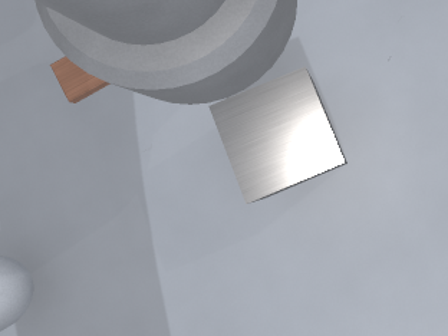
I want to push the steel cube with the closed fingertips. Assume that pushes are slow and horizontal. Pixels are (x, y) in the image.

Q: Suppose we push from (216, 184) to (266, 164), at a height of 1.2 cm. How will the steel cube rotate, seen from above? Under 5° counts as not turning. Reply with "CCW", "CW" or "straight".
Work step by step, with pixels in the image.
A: In the image, it goes mostly right.
The center of mass is at (283, 137).
The push's line passes below the center of mass.
Pushing right, below the center of mass, turns it counterclockwise.
Answer: CCW
